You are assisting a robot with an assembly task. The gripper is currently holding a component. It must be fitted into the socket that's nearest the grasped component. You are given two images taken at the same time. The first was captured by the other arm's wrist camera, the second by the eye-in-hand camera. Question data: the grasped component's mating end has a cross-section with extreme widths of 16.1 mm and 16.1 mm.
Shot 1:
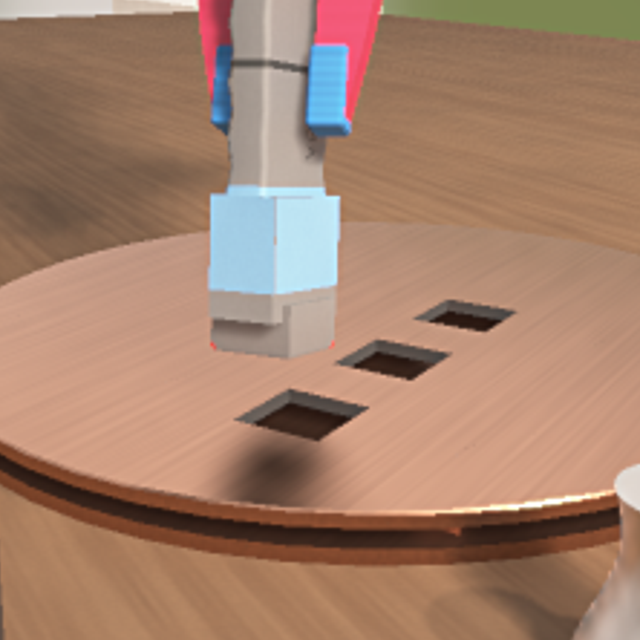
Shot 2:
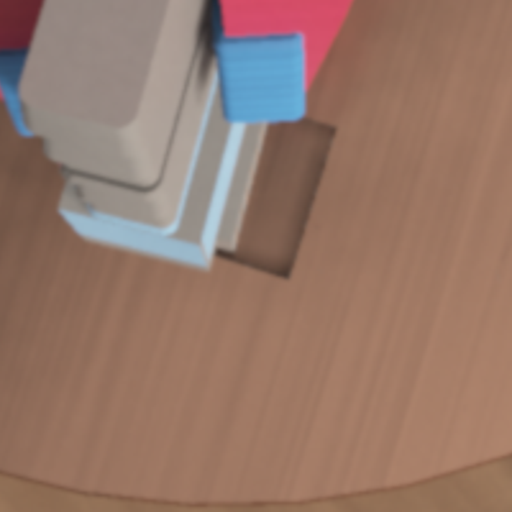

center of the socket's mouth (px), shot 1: (302, 413)
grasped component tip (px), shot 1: (273, 349)
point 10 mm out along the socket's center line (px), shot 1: (302, 361)
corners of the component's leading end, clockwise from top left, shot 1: (213, 349), (259, 340), (331, 348), (288, 359)
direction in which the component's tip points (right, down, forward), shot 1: [-0.03, 0.99, 0.14]
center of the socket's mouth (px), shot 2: (237, 179)
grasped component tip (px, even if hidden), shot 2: (179, 159)
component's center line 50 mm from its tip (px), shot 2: (143, 42)
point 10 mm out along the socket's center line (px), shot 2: (236, 181)
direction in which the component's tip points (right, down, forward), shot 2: [0.00, 0.26, 0.97]
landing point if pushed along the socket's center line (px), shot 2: (183, 158)
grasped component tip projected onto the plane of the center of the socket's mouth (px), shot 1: (274, 405)

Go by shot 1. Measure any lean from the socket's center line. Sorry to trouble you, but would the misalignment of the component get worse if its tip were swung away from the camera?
No

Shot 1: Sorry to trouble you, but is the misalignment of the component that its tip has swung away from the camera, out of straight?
No

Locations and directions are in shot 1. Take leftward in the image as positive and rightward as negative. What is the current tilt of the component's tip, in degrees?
2°

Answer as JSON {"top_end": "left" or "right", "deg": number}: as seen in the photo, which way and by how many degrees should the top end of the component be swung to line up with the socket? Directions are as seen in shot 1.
{"top_end": "left", "deg": 2}

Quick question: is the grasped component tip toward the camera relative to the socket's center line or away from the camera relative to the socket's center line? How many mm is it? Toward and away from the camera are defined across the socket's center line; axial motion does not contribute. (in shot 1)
away, 3.9 mm

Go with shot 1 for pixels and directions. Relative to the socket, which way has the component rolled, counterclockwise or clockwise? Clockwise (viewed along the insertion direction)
counterclockwise

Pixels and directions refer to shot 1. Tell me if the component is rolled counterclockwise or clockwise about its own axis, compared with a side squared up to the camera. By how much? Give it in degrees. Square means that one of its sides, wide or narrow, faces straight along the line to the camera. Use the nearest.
clockwise, 31 degrees

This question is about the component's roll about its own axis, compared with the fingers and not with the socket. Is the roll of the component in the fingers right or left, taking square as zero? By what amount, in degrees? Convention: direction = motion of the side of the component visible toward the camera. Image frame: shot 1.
left, 18 degrees

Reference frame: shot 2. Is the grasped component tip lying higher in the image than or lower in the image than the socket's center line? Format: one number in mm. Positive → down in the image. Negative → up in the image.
-2.3

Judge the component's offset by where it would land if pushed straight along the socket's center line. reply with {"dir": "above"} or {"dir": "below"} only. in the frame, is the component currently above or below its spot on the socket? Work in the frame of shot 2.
{"dir": "above"}

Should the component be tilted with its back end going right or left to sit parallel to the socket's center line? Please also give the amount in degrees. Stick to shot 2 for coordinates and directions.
right, 1 degree

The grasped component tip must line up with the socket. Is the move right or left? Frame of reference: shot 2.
right

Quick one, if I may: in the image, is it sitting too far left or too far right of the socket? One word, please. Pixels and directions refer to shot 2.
left

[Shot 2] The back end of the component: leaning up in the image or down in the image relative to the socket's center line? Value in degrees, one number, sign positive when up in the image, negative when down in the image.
11
